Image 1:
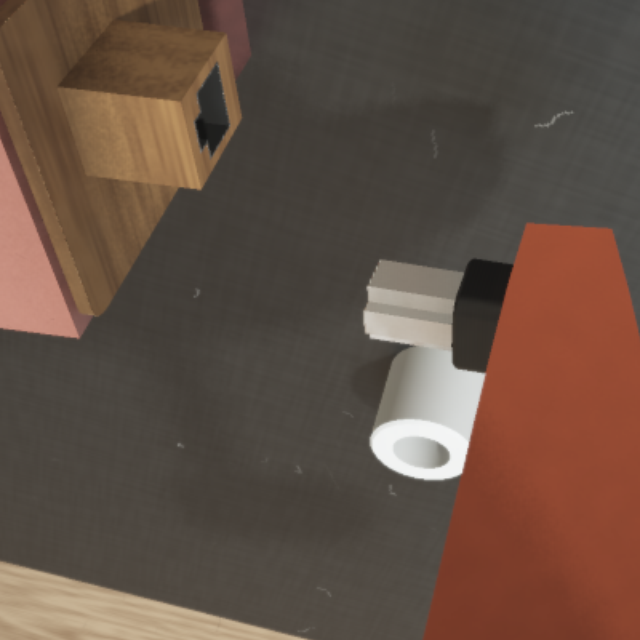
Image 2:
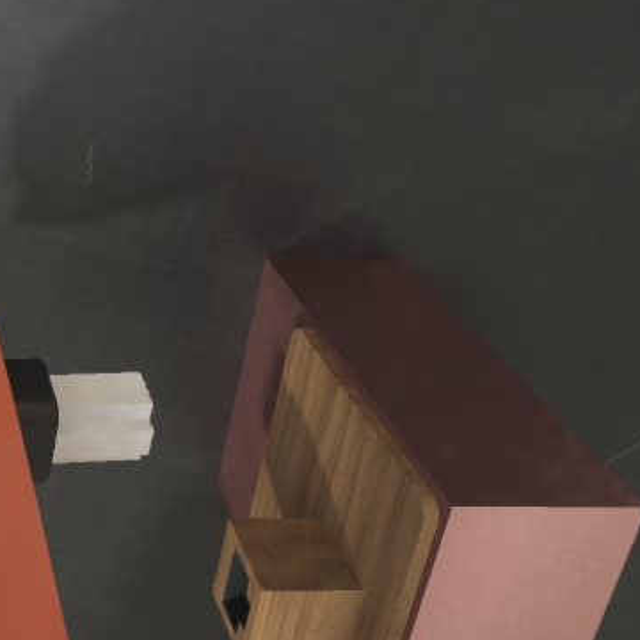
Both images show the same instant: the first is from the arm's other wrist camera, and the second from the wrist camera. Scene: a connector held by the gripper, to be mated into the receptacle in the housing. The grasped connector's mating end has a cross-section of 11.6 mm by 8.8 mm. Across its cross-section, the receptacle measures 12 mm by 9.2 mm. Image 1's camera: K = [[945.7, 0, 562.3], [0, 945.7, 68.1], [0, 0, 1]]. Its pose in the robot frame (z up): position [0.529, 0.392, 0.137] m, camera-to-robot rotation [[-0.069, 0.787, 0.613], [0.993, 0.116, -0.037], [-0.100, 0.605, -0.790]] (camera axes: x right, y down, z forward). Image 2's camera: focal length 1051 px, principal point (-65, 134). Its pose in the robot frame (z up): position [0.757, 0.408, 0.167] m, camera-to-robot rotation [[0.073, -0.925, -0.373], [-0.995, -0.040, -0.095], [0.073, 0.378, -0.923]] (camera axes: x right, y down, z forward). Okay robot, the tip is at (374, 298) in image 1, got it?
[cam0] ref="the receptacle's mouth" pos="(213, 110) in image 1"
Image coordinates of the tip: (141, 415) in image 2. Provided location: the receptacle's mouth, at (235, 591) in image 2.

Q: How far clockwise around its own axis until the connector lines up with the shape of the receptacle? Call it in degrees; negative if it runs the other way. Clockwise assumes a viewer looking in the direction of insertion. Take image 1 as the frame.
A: -8
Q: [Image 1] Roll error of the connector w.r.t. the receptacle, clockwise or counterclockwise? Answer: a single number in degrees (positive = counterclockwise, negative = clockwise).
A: -8
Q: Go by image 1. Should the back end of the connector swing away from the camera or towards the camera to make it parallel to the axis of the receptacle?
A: away
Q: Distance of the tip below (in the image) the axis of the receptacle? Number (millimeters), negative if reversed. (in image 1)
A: 25.7
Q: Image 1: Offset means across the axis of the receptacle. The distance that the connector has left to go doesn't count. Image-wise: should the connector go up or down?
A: Up
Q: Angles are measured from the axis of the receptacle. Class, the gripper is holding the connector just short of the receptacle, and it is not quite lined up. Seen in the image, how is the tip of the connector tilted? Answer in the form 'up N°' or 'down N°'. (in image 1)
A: up 2°
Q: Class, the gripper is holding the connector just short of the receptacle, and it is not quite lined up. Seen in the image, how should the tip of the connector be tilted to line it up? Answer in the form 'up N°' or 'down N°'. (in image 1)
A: down 2°
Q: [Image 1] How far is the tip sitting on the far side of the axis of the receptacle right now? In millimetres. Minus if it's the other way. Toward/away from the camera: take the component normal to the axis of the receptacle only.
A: 26.4
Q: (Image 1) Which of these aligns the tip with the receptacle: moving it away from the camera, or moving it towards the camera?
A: towards
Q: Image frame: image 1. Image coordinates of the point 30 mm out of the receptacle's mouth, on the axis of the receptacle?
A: (415, 134)
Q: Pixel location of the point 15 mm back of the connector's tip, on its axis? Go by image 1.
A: (461, 312)
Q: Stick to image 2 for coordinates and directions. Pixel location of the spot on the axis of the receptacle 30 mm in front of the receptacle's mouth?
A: (61, 591)
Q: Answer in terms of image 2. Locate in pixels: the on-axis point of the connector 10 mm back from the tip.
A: (77, 418)
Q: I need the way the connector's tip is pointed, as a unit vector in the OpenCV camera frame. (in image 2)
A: [0.99, 0.00, 0.14]
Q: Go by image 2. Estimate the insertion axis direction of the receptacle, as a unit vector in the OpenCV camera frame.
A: [0.99, 0.04, 0.10]
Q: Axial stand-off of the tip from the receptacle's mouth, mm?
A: 22.4 mm
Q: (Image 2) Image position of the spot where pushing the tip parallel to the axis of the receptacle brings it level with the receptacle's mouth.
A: (281, 417)
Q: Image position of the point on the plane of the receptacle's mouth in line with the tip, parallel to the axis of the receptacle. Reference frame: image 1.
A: (244, 282)
